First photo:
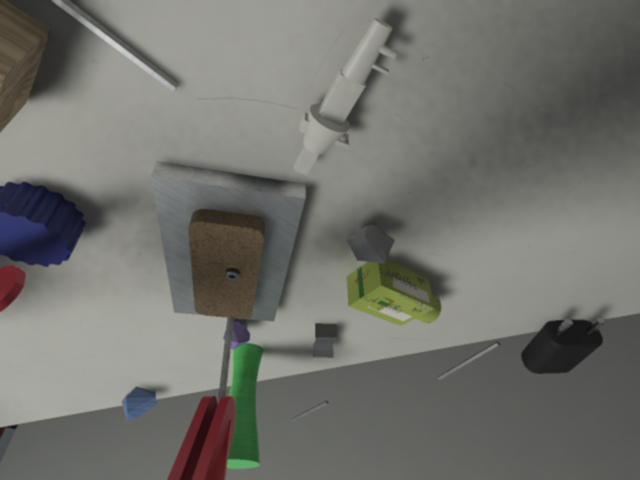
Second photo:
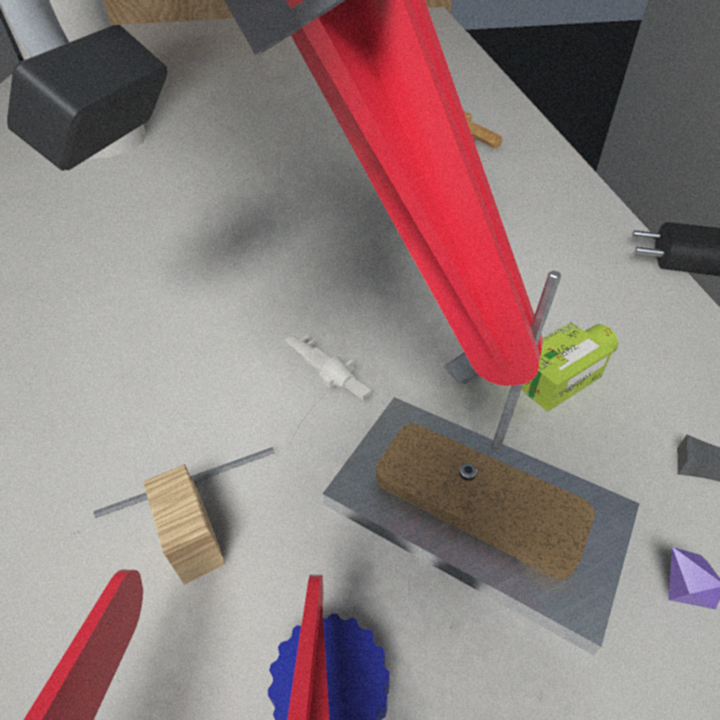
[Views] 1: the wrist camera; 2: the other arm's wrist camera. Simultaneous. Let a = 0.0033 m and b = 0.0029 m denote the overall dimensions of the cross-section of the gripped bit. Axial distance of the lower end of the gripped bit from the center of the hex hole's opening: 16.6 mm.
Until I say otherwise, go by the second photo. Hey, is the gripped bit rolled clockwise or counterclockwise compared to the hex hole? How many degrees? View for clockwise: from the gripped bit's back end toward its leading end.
Hard to tell from this view: somewhere between 17° clockwise and 15° counterclockwise. A closer look or another angle would help.

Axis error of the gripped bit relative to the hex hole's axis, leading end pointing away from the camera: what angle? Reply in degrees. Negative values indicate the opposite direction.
-2

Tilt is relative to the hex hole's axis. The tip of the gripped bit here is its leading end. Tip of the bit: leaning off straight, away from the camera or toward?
Toward

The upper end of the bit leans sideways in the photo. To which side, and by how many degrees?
Right, 3°

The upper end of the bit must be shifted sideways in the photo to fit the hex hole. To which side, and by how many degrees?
Left, 3°

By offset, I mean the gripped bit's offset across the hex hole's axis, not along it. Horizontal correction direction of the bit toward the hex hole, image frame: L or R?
L
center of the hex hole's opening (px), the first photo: (231, 276)
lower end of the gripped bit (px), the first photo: (230, 317)
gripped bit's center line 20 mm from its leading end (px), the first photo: (225, 361)
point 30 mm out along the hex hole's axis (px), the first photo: (221, 338)
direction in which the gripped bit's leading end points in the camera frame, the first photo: [-0.04, -0.80, 0.60]
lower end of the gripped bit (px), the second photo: (495, 448)
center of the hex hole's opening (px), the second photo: (468, 469)
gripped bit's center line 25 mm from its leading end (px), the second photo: (511, 401)
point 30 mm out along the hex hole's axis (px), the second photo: (478, 420)
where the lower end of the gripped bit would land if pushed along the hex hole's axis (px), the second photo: (488, 474)
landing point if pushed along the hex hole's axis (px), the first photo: (235, 285)
